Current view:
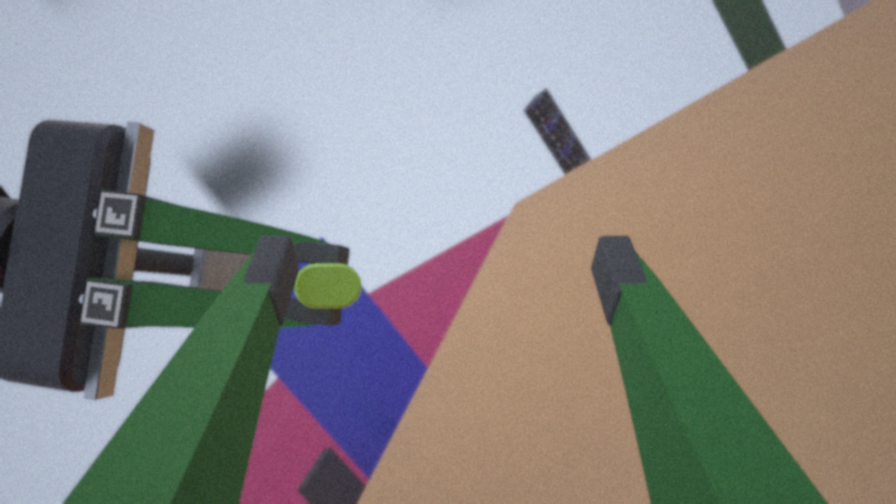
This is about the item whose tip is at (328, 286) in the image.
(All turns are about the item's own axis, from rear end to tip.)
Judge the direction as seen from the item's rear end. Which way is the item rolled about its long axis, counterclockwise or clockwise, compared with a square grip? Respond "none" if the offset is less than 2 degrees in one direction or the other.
Clockwise
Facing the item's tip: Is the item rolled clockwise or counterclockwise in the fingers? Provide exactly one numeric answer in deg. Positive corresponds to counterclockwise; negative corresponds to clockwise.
7
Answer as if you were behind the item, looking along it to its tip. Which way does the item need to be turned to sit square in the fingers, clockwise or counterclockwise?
Counterclockwise
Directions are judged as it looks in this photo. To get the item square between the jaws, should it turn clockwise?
Yes
